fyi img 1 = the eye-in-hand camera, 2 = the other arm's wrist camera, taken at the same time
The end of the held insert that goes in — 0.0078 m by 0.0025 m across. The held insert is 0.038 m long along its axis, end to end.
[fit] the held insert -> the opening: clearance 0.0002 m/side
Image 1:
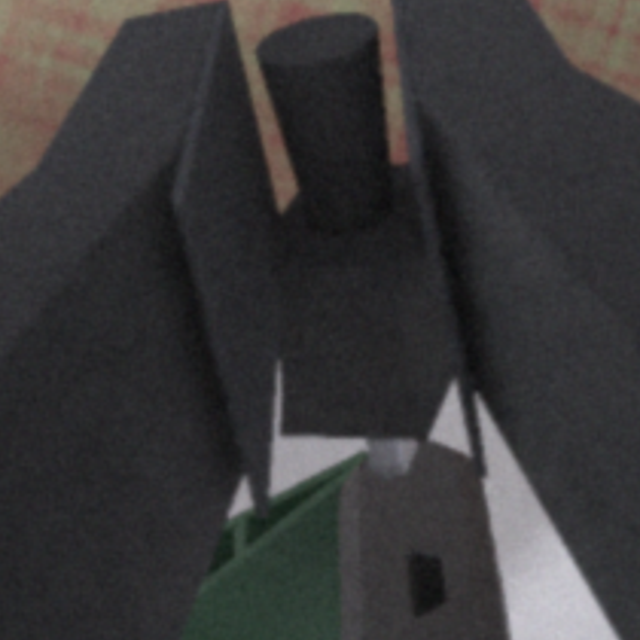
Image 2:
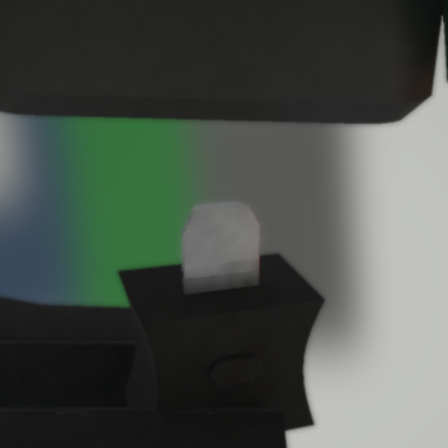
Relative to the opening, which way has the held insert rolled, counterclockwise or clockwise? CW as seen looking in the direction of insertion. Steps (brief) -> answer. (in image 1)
Across its tip, its midline runs from (391, 458) to (411, 459)
Matched to the opening, that would run from (390, 460) to (411, 457)
So it's rolled about 18° clockwise
So: Clockwise

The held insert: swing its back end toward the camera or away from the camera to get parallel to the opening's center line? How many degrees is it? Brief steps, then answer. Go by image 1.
Tip at (401, 458)
30 mm back along its center line: (335, 131)
If it were straight, that would be at (332, 131)
The difference has a component of 1.0 px toward the camera
At about 4.85 px/mm, that's 1.0 / 4.85 = 0.2 mm
Its back end leans asin(0.2 / 30) = 0° that way
So: 0°

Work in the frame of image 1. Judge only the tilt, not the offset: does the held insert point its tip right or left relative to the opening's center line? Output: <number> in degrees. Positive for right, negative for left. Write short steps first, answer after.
Tip at (401, 458)
30 mm back along its center line: (335, 131)
If it were straight, that would be at (332, 131)
The difference has a component of 2.7 px right
At about 12.96 px/mm, that's 2.7 / 12.96 = 0.2 mm
Its back end leans asin(0.2 / 30) = 0° that way
So: 0

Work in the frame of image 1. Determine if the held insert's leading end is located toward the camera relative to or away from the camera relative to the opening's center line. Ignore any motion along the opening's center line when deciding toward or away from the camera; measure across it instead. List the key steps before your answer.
Image 1: tip at (401, 458), opening at (427, 580)
Image 2: tip at (219, 205), opening at (171, 106)
Let g be the gap along the axis, d the offset away from image 1's camera, and s the offset to the right in image 1
s ≈ -0.1 mm
In image 1 it looks 9.7 mm out along the axis: 0.79 g + 0.62 d = 9.7
In image 2 it looks 4.2 mm across the axis (right is positive): 0.99 d + 0.16 s = 4.2
Solving: g = 8.9 mm, d = 4.3 mm
So: Away
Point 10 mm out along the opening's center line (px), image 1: (406, 478)
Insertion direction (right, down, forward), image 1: [0.19, 0.93, 0.31]
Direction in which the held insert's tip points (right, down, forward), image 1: [0.18, 0.93, 0.32]
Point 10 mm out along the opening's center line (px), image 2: (174, 213)
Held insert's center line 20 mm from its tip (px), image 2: (217, 385)
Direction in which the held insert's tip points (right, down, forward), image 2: [0.04, -0.90, -0.44]
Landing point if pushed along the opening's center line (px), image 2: (219, 108)
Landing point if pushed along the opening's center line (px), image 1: (419, 548)

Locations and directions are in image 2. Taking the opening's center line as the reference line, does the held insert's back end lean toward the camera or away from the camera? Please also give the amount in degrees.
0°
